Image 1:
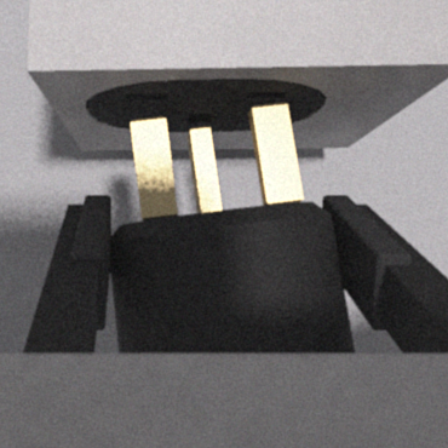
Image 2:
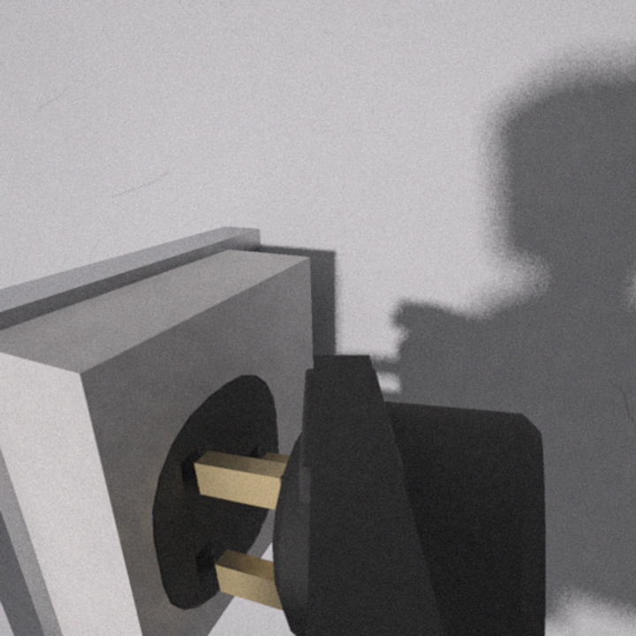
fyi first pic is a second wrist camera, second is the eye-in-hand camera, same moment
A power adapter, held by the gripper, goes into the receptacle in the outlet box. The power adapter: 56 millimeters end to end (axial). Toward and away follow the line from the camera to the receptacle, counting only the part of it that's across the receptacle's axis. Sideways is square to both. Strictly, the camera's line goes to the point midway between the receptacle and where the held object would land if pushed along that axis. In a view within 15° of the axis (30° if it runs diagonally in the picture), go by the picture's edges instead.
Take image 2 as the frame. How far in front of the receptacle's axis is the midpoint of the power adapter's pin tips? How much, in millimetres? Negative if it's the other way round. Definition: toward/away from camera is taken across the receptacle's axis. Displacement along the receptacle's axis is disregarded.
-0.3

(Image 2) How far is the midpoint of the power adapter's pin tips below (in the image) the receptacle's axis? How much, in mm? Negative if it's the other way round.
+0.1

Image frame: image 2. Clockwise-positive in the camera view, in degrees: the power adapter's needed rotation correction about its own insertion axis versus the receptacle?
-3°

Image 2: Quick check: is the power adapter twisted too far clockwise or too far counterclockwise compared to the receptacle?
clockwise

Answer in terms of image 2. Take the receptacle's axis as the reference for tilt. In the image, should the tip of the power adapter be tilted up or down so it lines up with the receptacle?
up

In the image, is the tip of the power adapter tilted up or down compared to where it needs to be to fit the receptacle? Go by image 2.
down

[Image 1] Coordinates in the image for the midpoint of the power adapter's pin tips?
x=201, y=123

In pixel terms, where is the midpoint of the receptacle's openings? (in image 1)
x=203, y=110

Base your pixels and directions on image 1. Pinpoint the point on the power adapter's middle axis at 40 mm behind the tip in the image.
x=231, y=334

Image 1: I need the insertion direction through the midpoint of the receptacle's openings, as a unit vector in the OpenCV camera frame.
[0.00, -0.97, 0.24]

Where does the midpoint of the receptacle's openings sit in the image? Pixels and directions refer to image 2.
x=228, y=486

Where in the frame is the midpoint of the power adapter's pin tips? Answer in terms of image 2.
x=239, y=490

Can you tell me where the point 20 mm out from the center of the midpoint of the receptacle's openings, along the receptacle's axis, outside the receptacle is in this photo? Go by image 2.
x=315, y=516

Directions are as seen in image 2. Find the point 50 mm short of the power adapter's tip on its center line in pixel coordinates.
x=500, y=543

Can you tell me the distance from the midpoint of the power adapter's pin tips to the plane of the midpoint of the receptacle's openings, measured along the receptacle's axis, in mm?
2.7 mm

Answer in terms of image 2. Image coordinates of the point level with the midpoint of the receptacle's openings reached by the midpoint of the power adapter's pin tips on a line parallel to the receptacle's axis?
x=229, y=487

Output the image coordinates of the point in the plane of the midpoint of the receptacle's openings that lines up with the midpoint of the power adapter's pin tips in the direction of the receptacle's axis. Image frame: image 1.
x=201, y=110

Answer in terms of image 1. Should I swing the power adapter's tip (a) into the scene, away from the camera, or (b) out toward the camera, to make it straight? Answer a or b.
a

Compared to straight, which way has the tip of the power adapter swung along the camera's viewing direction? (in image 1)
Toward the camera
